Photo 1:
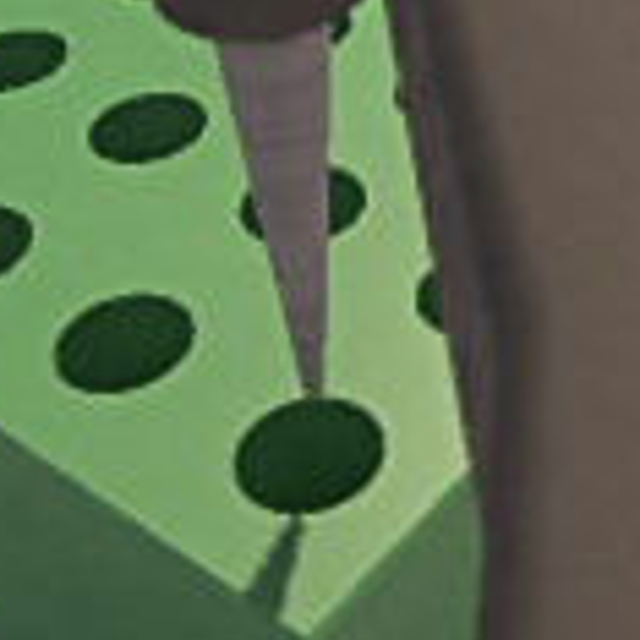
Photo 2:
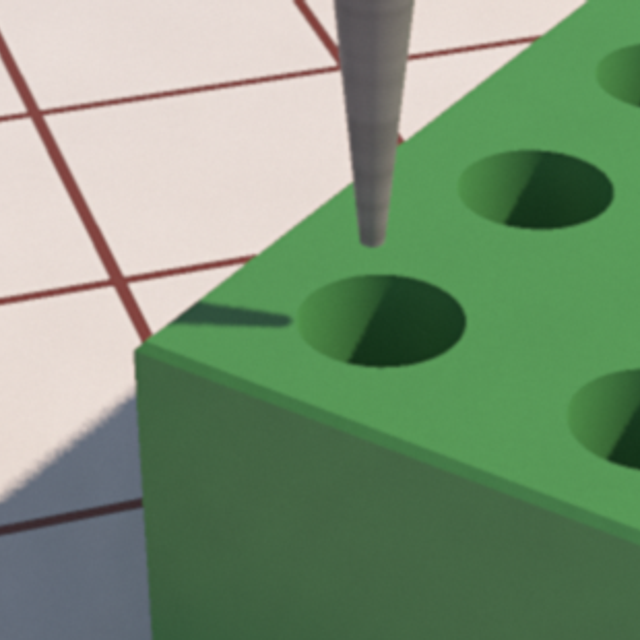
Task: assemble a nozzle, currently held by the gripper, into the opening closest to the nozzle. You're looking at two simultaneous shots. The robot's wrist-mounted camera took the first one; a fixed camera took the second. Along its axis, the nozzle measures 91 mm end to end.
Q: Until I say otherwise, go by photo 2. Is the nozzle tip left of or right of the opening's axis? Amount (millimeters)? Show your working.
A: Bottom at [372, 240], opening at [381, 319]
Gap along the axis ≈ 9.0 mm
Pushed straight in, it lands at [371, 329]
Its miss has a component of 9.9 px left
Scale that way ≈ 11.42 px/mm
Offset = 9.9 / 11.42 = 0.9 mm
Answer: Left, 0.9 mm

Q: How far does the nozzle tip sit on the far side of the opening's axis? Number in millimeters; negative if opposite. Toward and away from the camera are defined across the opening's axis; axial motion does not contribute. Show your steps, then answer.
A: Photo 2: bottom at [372, 240], opening at [381, 319]
Photo 1: bottom at [314, 390], opening at [309, 453]
Let g be the gap along the axis, d the offset away from photo 2's camera, and s the offset to the right in photo 2
s ≈ -0.9 mm
In photo 2 it looks 6.7 mm out along the axis: 0.84 g + 0.55 d = 6.7
In photo 1 it looks 1.2 mm across the axis (right is positive): -0.96 d + 0.29 s = 1.2
Solving: g = 9.0 mm, d = -1.5 mm
Answer: -1.5
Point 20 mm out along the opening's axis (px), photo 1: [289, 293]
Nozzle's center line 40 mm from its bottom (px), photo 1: [272, 36]
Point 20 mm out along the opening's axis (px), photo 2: [383, 115]
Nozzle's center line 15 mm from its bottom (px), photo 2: [373, 81]
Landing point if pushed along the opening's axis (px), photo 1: [323, 460]

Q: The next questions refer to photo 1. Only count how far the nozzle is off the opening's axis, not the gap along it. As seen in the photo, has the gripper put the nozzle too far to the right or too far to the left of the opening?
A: It has put it too far to the right.

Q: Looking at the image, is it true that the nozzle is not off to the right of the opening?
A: No
